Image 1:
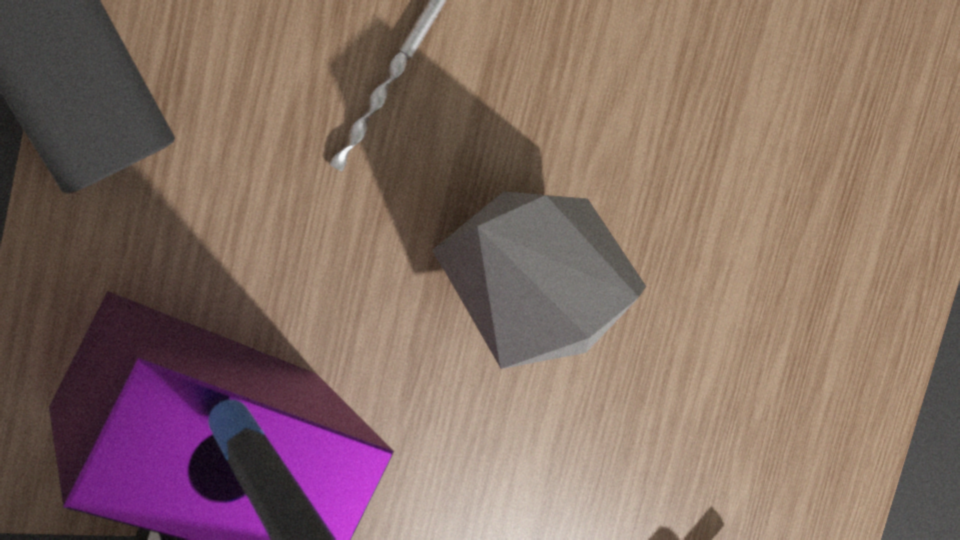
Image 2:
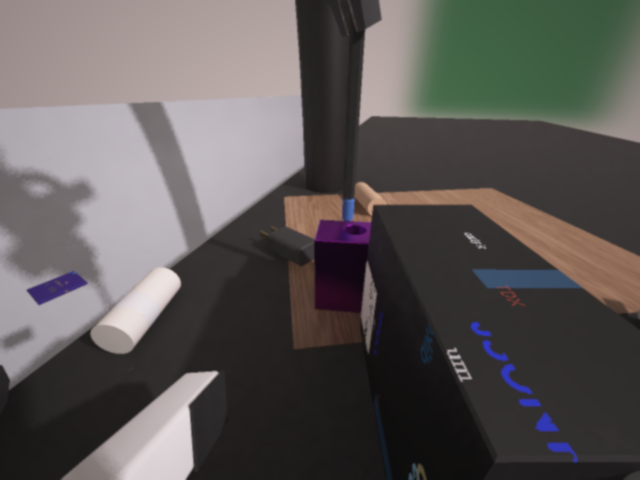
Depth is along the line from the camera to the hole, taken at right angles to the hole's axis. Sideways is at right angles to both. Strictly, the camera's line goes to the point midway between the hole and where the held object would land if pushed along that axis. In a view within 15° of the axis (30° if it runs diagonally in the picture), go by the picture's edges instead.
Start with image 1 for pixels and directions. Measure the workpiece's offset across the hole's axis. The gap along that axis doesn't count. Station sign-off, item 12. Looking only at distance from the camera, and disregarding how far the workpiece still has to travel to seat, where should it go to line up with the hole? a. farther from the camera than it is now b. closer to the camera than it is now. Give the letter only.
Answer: a
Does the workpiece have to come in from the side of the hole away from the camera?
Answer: No
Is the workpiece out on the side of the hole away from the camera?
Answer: No
